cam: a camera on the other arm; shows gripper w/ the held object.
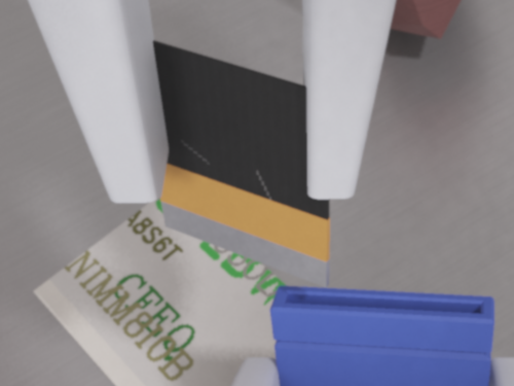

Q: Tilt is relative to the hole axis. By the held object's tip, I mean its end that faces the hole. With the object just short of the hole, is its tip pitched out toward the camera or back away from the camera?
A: Back away from the camera
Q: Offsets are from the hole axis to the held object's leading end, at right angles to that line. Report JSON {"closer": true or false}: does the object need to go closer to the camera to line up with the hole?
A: {"closer": true}
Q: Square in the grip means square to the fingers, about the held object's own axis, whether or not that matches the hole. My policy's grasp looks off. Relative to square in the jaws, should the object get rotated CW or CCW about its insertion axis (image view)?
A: CCW
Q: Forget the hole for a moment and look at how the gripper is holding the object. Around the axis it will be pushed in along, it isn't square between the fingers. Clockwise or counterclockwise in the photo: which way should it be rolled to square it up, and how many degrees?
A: counterclockwise, 32 degrees
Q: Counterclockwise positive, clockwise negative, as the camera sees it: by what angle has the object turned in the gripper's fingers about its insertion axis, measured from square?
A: -32°
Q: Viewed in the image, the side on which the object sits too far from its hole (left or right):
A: Left
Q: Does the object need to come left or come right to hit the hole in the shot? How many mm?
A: Right, 16 mm
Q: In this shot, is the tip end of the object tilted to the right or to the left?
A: It's tilted to the left.
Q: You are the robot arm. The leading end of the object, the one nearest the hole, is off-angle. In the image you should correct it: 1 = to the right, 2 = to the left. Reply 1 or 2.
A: 1
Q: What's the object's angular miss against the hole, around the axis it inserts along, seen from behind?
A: 20 degrees clockwise
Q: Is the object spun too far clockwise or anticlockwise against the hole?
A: clockwise
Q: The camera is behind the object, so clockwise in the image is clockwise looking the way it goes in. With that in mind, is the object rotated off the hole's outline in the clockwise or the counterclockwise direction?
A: It's rotated off in the clockwise direction.
